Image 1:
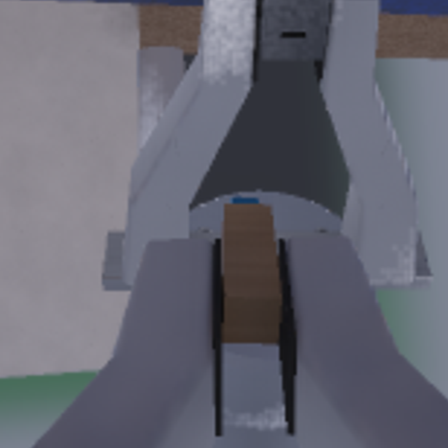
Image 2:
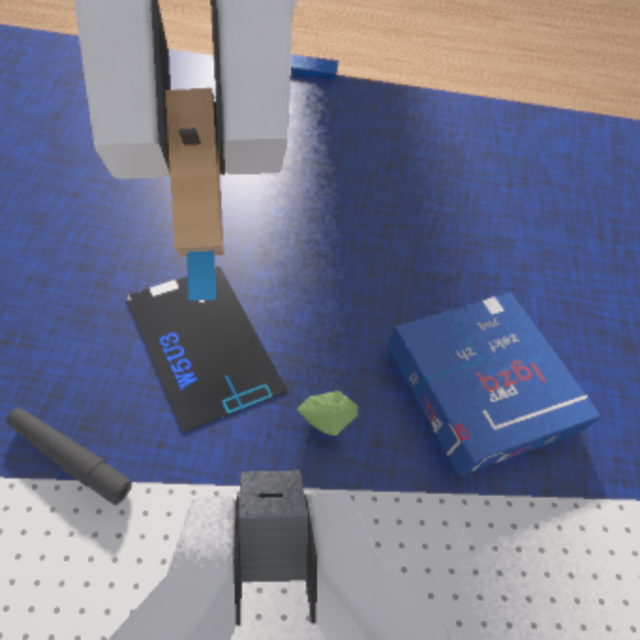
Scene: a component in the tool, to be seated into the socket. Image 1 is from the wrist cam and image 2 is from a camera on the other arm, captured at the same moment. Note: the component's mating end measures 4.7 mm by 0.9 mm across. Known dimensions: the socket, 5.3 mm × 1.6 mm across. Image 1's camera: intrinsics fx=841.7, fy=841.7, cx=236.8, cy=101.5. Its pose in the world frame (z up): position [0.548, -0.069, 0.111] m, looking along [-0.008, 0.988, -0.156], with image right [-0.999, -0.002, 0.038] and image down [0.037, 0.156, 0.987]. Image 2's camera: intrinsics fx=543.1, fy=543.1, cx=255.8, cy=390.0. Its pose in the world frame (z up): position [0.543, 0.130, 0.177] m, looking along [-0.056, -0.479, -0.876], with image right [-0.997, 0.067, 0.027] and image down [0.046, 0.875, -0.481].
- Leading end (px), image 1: [245, 199]
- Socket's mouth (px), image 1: [293, 35]
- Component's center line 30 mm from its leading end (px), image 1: [251, 308]
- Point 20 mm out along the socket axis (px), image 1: [301, 101]
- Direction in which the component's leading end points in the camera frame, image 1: [-0.02, -0.38, 0.93]
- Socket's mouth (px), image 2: [270, 495]
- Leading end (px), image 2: [202, 300]
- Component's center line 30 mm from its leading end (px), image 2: [193, 116]
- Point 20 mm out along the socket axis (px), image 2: [269, 404]
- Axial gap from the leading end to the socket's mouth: 40.8 mm
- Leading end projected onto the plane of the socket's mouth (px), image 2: [215, 506]
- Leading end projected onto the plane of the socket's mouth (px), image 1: [237, 47]

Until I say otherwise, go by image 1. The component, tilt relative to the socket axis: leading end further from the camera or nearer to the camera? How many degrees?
Further, 20°

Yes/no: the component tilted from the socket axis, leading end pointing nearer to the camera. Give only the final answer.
No

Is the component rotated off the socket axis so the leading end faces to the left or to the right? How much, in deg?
Left, 1°

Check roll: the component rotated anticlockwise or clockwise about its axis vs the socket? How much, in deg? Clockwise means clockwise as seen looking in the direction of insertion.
Unclear from this view: probably between 17° clockwise and 17° anticlockwise. A closer look or another angle would help.

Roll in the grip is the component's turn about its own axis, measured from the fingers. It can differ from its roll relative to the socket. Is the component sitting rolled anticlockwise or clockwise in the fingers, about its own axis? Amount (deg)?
Can't tell exactly from this view: probably between 14° clockwise and 19° anticlockwise. I'd look again from closer, or from another side.

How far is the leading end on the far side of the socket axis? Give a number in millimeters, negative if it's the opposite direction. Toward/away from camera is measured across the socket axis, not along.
1.9

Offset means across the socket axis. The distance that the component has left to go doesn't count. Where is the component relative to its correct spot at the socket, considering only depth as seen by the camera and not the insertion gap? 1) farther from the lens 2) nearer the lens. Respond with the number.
1

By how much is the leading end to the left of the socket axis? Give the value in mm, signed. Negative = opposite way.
11.4
